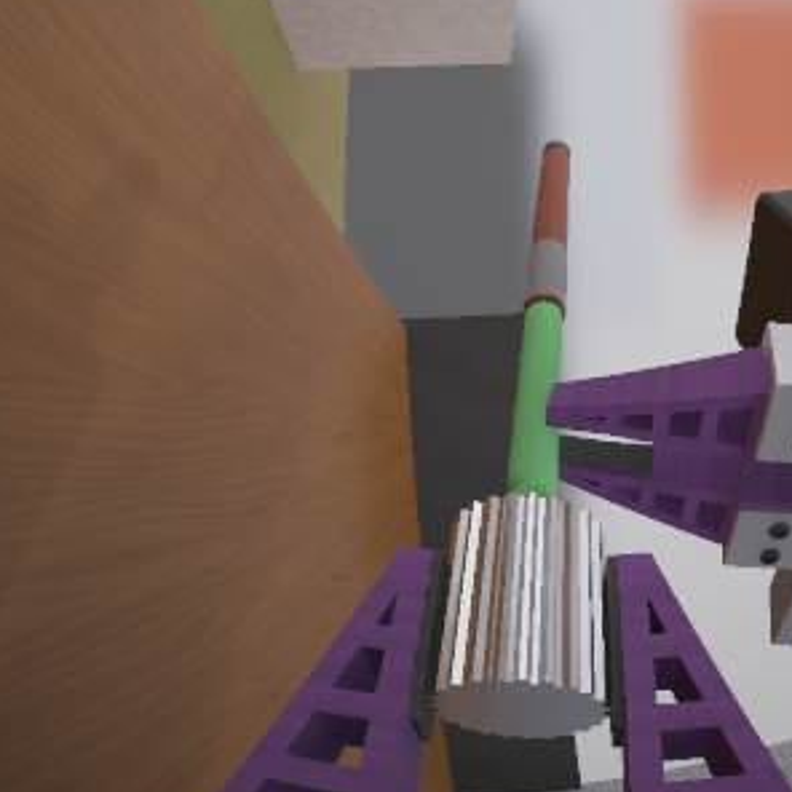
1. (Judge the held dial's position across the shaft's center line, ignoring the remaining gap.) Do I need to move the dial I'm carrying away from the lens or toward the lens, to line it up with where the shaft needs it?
I need to move it away from the lens.
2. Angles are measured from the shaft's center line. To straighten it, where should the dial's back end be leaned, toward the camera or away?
It should be leaned toward the camera.
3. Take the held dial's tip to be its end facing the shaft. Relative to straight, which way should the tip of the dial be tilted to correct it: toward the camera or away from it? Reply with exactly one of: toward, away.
away
